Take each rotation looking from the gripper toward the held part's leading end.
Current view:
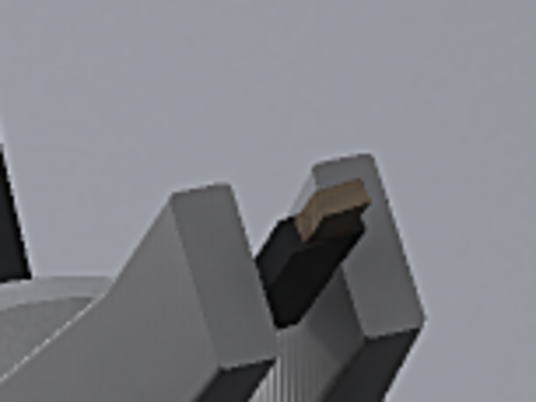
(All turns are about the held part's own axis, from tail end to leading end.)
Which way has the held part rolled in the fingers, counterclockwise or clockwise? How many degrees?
clockwise, 6 deg
